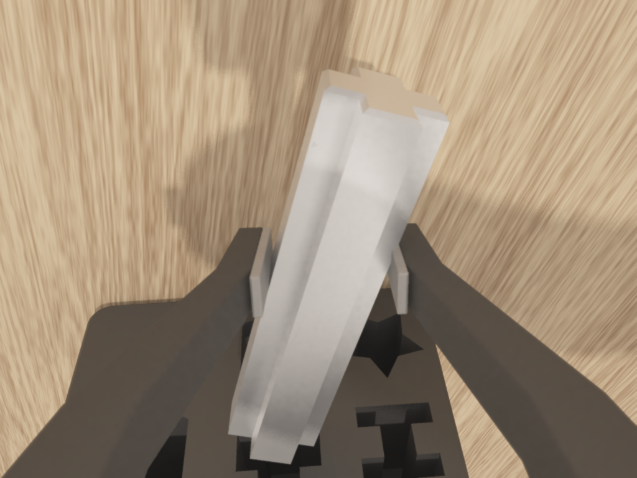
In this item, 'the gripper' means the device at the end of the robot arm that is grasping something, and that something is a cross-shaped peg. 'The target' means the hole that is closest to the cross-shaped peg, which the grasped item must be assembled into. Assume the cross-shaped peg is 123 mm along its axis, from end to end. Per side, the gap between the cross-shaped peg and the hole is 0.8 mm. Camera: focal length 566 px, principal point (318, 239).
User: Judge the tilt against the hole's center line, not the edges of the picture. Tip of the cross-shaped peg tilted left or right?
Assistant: Left
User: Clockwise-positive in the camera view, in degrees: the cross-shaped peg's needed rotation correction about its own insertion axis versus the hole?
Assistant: -3°
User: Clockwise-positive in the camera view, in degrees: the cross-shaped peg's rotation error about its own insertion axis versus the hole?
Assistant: 3°
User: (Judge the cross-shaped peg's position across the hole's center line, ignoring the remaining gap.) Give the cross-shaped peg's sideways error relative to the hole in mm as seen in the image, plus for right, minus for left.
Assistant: -1 mm
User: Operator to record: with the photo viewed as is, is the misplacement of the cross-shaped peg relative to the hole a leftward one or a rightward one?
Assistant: Leftward
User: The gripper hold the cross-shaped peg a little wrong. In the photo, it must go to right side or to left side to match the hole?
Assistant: Right side
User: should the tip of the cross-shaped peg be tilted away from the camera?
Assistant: yes
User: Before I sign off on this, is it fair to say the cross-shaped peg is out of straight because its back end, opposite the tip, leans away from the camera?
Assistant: Yes
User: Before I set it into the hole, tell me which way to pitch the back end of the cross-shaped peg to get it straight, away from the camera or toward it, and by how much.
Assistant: Toward the camera by 7°
